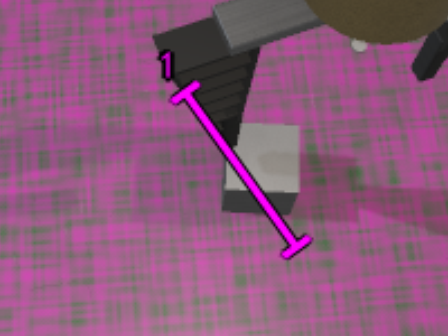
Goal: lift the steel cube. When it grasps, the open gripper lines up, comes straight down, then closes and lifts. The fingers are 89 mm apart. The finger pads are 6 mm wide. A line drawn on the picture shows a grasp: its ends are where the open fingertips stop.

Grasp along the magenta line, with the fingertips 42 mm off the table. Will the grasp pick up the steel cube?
No
